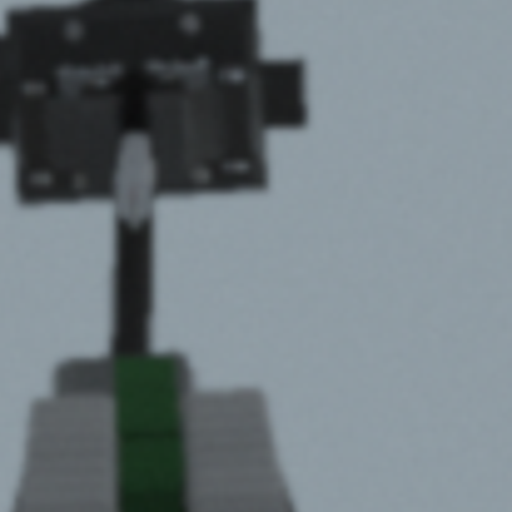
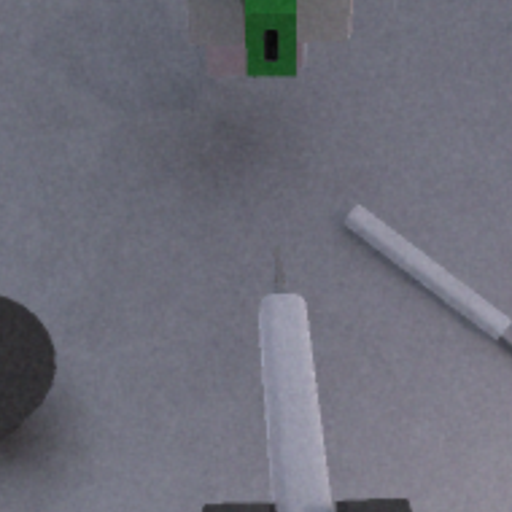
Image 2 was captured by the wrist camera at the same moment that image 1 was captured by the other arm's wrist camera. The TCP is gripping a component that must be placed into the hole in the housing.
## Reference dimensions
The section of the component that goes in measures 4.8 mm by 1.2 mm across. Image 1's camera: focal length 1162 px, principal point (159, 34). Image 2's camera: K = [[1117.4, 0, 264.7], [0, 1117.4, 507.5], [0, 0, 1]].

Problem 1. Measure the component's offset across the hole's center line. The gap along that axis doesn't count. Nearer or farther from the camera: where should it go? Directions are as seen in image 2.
nearer
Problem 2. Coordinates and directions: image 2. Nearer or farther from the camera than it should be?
farther
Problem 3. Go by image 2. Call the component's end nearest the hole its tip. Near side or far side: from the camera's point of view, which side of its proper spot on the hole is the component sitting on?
Far side
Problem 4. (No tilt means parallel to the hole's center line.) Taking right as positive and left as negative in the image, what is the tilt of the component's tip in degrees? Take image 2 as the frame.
-2°
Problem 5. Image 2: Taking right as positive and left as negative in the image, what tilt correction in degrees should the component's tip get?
2°
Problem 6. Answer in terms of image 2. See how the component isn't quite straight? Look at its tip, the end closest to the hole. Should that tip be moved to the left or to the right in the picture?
Right
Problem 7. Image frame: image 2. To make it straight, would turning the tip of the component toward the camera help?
Yes
